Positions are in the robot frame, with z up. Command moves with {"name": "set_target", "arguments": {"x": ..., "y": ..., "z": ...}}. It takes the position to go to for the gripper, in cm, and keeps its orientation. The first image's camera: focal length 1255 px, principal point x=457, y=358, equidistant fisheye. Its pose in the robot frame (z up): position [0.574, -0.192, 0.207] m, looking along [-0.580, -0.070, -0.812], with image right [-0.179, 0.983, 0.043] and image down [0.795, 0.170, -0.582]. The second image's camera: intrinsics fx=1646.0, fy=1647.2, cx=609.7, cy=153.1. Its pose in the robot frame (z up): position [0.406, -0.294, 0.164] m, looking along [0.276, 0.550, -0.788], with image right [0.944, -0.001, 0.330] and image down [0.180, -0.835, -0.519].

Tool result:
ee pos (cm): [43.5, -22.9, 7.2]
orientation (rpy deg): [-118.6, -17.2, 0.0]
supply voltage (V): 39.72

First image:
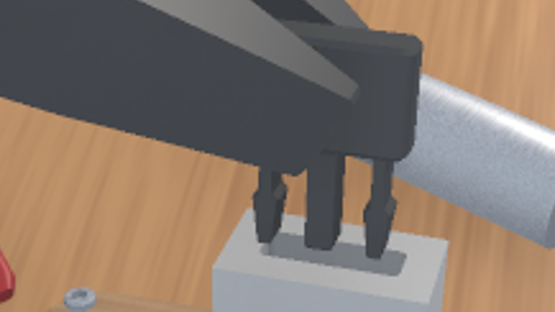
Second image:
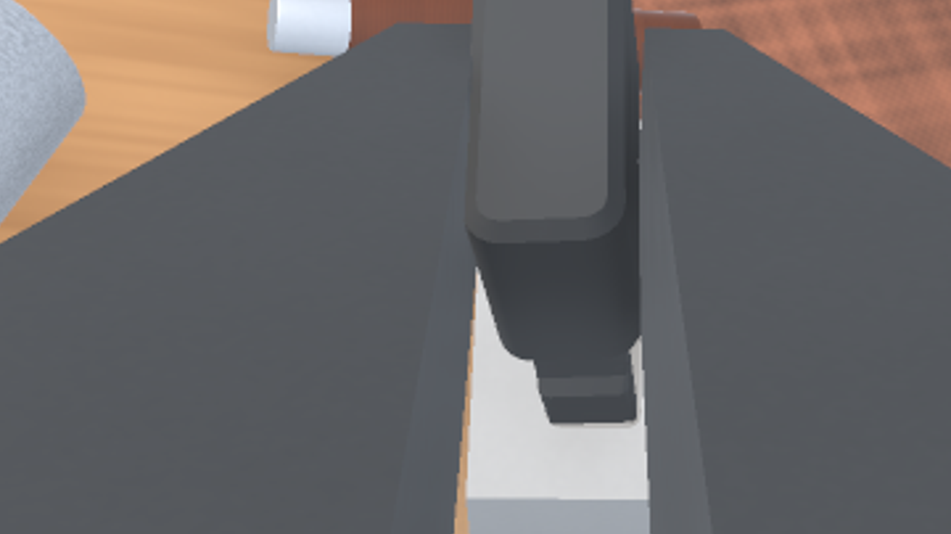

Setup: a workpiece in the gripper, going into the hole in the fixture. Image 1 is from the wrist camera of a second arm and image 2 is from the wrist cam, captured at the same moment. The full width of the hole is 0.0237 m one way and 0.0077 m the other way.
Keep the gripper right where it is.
{"name": "set_target", "arguments": {"x": 43.5, "y": -22.9, "z": 7.2}}
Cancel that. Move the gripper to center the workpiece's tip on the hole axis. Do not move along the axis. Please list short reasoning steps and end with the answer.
Now at [43.5, -22.9, 7.2]
Move by [0.0, 0.2, 0.0]
x: 43.5 + 0.0 = 43.5
y: -22.9 + 0.2 = -22.7
z: 7.2 + 0.0 = 7.2
Final answer: {"name": "set_target", "arguments": {"x": 43.5, "y": -22.7, "z": 7.2}}
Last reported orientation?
[-118.6, -17.2, 0.0]
